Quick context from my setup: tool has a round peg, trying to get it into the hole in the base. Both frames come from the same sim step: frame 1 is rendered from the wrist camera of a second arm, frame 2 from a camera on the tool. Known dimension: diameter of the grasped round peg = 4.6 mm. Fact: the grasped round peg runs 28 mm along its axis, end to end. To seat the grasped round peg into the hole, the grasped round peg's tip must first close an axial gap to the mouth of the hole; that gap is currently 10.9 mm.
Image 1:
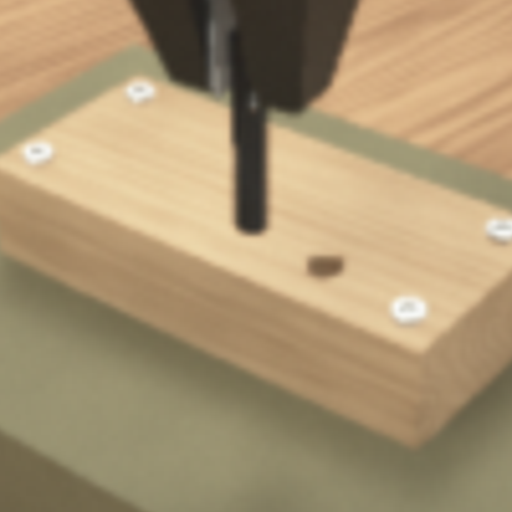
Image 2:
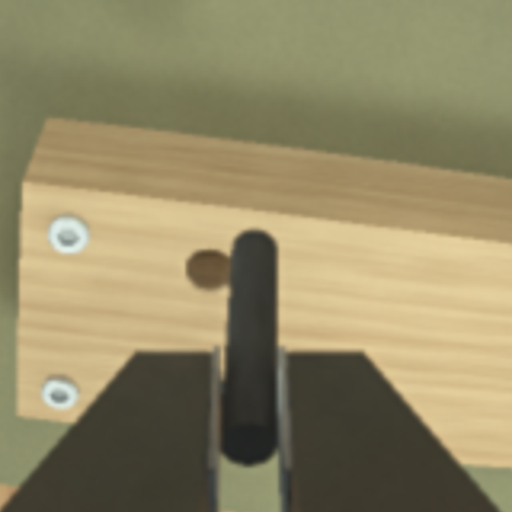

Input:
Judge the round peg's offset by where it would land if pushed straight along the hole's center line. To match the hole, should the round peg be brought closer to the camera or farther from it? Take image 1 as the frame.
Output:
Farther
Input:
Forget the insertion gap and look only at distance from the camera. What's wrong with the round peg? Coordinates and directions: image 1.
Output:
Too close to the camera.
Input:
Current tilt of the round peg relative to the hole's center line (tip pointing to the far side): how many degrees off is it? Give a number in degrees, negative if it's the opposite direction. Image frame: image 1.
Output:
1
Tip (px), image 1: (252, 225)
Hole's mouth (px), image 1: (324, 265)
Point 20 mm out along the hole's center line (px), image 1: (321, 139)
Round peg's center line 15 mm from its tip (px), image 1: (249, 126)
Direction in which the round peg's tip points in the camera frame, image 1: [0.03, 0.88, 0.48]
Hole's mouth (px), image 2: (209, 270)
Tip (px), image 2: (254, 248)
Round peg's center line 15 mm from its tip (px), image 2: (251, 341)
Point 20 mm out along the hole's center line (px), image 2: (203, 385)
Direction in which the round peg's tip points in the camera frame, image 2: [0.02, -0.55, 0.84]
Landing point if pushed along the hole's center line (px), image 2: (254, 194)
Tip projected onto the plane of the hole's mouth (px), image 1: (255, 293)
